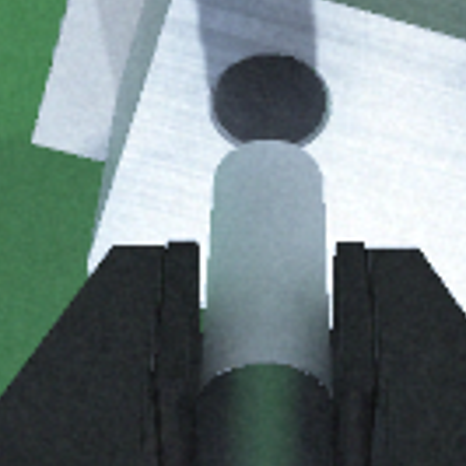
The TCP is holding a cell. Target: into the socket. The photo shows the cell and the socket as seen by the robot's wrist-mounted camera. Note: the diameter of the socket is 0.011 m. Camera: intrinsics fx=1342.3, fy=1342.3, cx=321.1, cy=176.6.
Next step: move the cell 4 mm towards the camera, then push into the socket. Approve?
Yes. It's already straight, so go ahead.
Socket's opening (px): [269, 105]
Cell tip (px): [268, 182]
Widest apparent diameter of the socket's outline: 114 px
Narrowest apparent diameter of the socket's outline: 94 px
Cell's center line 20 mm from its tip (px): [266, 327]
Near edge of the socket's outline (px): [270, 57]

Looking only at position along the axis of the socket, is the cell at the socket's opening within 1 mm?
No
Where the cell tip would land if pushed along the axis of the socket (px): [268, 143]
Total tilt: 0 degrees
